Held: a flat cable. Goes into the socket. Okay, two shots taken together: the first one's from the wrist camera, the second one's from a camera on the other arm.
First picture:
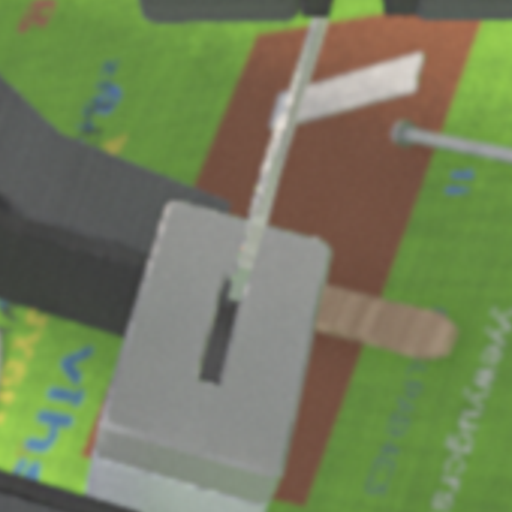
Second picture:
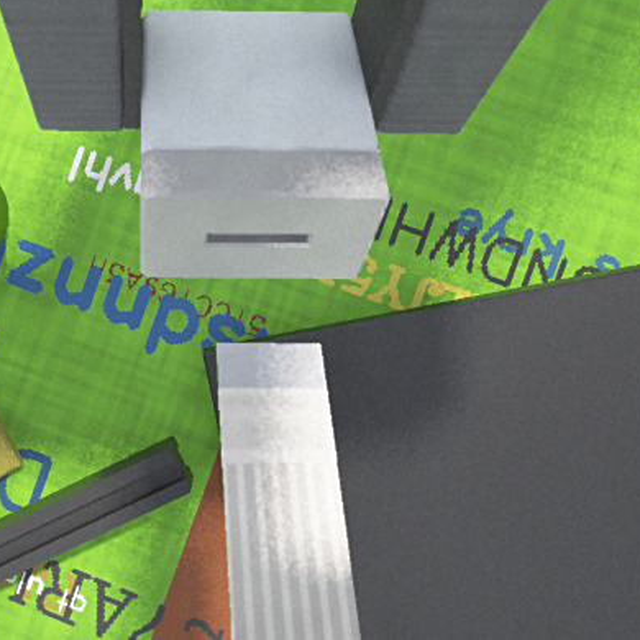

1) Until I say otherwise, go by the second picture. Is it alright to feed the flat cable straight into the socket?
Yes. It's lined up and straight, so guide it straight in.
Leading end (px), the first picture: (247, 250)
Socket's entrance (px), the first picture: (222, 328)
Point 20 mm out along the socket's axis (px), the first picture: (272, 171)
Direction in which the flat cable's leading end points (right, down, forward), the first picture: [-0.13, 0.60, 0.79]
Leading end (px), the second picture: (268, 345)
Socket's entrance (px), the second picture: (257, 240)
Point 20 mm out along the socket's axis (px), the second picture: (278, 456)
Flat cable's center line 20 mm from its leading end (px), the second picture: (293, 609)
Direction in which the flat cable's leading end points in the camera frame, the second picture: [0.00, -0.80, 0.61]
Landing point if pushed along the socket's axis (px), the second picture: (258, 240)
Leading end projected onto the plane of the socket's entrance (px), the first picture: (222, 328)
